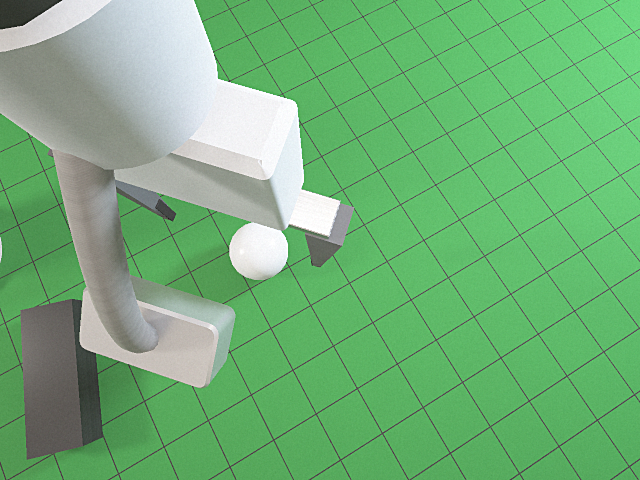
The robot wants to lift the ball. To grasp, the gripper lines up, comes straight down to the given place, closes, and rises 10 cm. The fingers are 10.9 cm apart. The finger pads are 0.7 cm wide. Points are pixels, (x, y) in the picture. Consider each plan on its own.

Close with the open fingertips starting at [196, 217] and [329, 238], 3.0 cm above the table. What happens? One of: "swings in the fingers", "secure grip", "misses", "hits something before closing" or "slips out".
slips out

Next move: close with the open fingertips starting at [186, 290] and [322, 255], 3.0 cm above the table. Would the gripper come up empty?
Yes

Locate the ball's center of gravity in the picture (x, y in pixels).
[259, 250]

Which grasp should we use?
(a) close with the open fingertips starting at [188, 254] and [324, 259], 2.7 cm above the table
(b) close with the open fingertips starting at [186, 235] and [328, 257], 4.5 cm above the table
(a)

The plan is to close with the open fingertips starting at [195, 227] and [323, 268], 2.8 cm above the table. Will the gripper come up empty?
No.

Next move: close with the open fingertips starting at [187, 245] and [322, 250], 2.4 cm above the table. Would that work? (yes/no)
yes

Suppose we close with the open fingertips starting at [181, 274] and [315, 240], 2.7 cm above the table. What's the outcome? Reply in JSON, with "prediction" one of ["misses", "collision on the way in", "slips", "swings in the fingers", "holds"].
{"prediction": "holds"}

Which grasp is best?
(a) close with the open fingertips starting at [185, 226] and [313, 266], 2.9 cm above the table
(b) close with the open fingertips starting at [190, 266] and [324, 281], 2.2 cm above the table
(a)

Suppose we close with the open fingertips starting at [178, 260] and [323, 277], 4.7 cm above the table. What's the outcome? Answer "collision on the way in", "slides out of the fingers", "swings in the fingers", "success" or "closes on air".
closes on air
